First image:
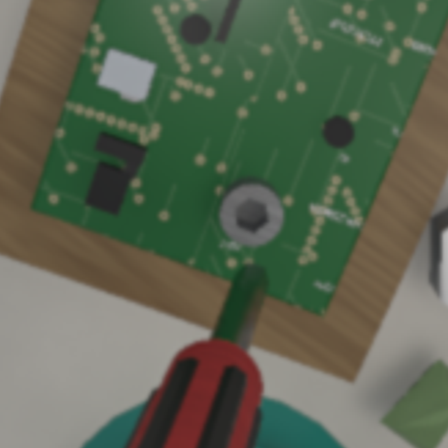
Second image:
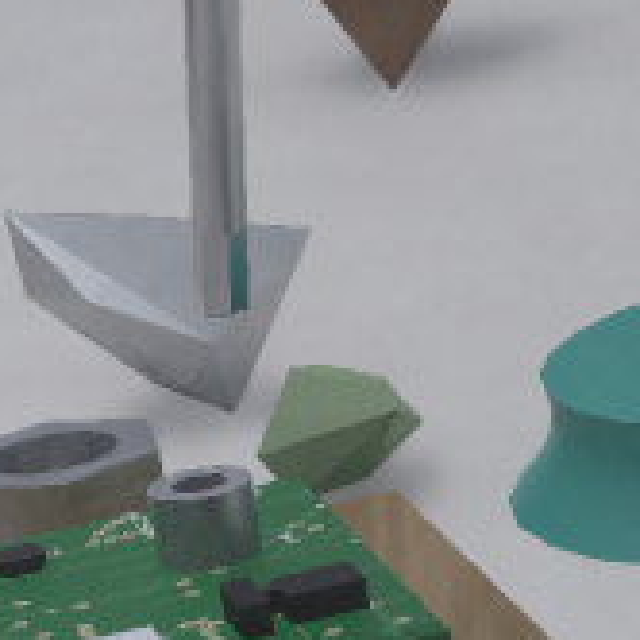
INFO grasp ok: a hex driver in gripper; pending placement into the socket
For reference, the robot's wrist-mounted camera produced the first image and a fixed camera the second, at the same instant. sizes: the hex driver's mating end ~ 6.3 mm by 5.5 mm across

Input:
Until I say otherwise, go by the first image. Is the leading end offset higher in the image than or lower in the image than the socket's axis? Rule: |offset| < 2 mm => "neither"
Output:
Lower

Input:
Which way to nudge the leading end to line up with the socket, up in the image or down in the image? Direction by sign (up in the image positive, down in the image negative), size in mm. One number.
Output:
6.8

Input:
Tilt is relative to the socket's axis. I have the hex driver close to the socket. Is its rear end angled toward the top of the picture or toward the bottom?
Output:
Bottom

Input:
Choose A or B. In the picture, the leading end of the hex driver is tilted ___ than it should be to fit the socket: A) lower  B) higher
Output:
B

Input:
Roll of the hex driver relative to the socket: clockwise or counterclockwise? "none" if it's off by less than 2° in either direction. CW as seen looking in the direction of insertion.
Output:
Counterclockwise

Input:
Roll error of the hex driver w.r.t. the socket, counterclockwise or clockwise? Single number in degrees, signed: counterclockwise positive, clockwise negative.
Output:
6

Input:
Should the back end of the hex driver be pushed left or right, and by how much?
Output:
Right, 8°

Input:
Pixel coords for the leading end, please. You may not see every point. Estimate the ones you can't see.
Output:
[252, 277]

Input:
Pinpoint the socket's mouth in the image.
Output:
[251, 215]

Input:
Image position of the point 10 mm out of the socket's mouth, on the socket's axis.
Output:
[252, 228]

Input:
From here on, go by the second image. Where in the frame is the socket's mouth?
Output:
[199, 483]

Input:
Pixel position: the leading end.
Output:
[222, 308]

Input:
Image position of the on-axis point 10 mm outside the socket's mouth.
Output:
[185, 400]

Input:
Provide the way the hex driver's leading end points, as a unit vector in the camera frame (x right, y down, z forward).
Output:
[0.03, 0.92, 0.40]

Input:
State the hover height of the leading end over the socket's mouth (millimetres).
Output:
19.0 mm

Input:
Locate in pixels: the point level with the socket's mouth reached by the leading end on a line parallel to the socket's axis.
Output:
[248, 466]

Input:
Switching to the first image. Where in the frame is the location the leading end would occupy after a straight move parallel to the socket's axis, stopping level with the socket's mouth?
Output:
[250, 249]

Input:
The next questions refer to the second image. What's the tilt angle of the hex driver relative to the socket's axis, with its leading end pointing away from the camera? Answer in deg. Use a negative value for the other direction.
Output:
5

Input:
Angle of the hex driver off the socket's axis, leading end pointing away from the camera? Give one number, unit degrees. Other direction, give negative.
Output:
5
